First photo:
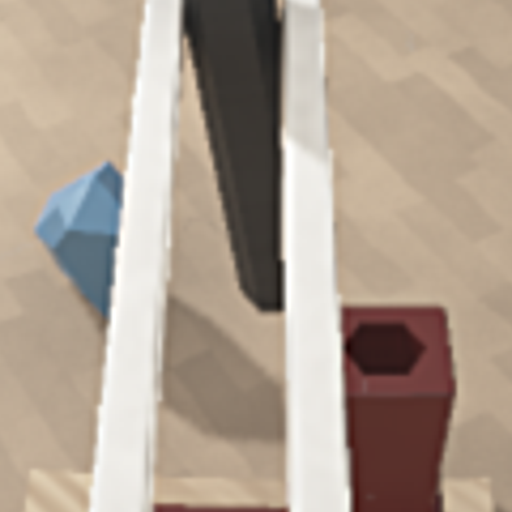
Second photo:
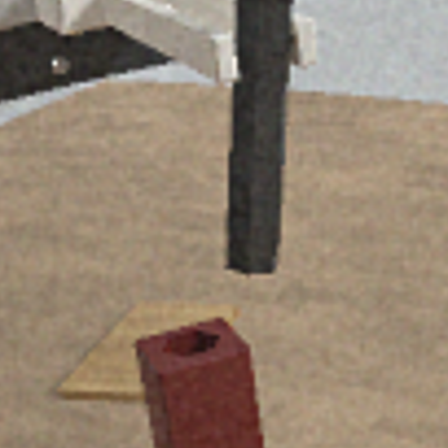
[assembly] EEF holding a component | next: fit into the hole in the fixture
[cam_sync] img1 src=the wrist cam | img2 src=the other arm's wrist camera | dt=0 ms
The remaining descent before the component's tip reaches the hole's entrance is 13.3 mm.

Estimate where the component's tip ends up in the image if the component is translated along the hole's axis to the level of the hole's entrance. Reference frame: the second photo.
(260, 323)
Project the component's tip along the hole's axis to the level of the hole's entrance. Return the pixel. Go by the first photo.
(278, 349)
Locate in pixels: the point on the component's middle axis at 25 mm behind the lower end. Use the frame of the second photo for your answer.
(257, 150)
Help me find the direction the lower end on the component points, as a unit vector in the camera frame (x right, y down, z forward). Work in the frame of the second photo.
[-0.04, 0.84, 0.53]
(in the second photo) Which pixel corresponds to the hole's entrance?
(190, 343)
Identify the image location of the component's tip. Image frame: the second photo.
(252, 266)
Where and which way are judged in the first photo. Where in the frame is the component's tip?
(281, 288)
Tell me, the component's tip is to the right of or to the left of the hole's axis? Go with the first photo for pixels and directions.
Left
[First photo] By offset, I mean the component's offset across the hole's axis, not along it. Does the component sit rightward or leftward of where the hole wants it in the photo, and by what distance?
Leftward, 15.4 mm
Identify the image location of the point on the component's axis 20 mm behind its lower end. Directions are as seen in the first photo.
(262, 183)
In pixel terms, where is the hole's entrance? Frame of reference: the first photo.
(384, 348)
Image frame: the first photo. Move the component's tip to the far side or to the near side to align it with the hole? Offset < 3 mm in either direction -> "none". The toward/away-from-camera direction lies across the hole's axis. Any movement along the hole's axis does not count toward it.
none
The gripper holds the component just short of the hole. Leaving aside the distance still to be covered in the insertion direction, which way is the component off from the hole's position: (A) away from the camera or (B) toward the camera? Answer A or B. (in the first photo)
B
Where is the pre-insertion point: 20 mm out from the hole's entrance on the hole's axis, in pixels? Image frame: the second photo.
(176, 255)
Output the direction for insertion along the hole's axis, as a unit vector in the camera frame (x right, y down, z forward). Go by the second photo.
[0.13, 0.82, 0.56]
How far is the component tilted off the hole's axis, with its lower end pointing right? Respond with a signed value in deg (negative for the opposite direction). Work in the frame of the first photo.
9.9
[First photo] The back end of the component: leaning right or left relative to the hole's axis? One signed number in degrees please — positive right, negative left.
-9.9
